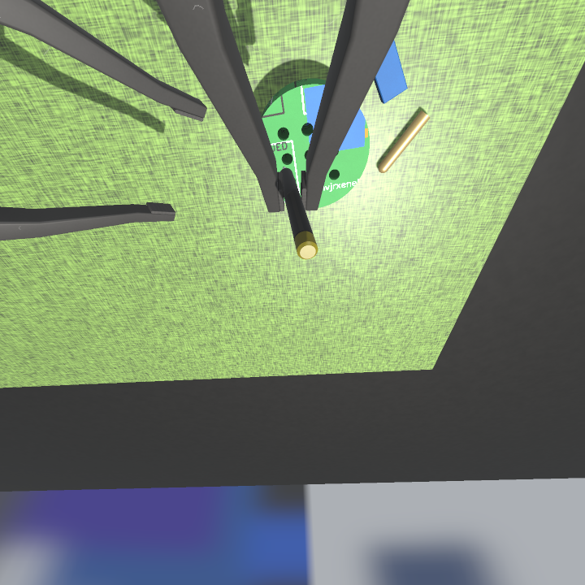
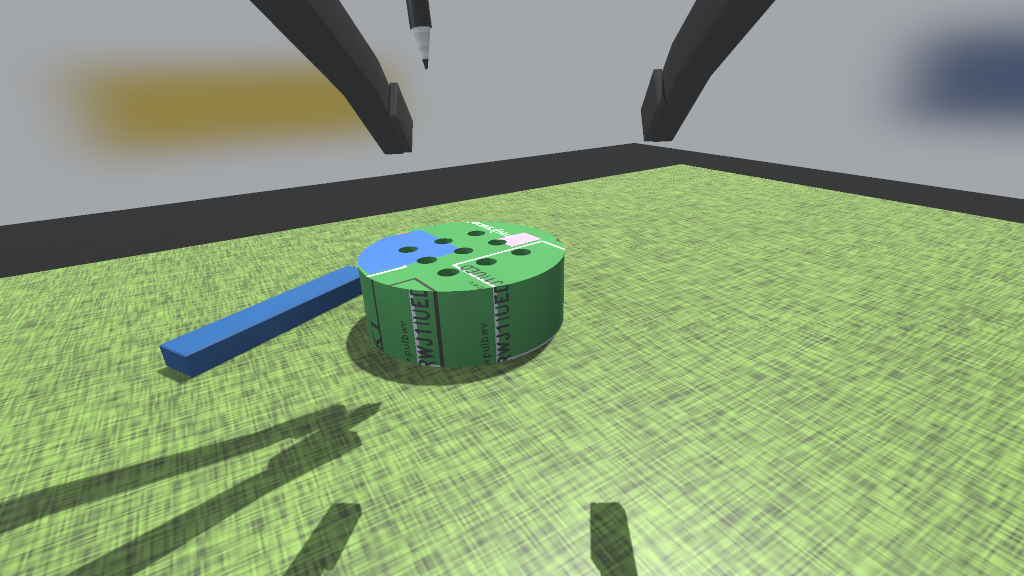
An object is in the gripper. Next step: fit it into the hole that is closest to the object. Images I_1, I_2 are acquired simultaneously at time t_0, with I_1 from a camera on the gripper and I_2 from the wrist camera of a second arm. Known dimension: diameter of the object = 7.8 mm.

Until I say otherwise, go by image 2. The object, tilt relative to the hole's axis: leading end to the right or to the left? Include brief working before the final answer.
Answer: Leading end at [426, 69]
10 mm back along its center line: [422, 38]
If it were straight, that would be at [423, 38]
The difference has a component of 1.3 px to the left
At about 2.85 px/mm, that's 1.3 / 2.85 = 0.5 mm
Its tail end leans asin(0.5 / 10) = 3° that way, so its leading end points to the right
Final answer: Right
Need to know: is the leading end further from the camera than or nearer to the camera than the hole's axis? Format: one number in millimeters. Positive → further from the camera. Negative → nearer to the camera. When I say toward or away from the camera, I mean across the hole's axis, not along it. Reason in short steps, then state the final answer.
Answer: Image 2: leading end at [426, 69], hole at [448, 272]
Image 1: leading end at [283, 167], hole at [283, 133]
Let g be the gap along the axis, d the offset away from image 2's camera, and s the offset to the right in image 2
s ≈ -1.3 mm
In image 2 it looks 73.9 mm out along the axis: 0.93 g + 0.36 d = 73.9
In image 1 it looks 0.8 mm across the axis (right is positive): 0.96 d - 0.28 s = 0.8
Solving: g = 79.3 mm, d = 0.5 mm
Final answer: +0.5
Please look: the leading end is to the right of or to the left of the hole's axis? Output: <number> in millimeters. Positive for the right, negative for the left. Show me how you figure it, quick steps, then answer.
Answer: Leading end at [426, 69], hole at [448, 272]
Gap along the axis ≈ 79.1 mm
Pushed straight in, it lands at [445, 272]
Its miss has a component of 3.1 px to the left
Scale that way ≈ 2.36 px/mm
Offset = 3.1 / 2.36 = 1.3 mm
Final answer: -1.3
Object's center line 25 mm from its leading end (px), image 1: [288, 182]
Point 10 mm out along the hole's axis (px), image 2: [446, 250]
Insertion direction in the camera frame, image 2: [0.03, 0.91, 0.41]
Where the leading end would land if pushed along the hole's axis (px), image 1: [284, 132]
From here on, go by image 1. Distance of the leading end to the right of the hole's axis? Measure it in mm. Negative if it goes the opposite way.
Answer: +0.9
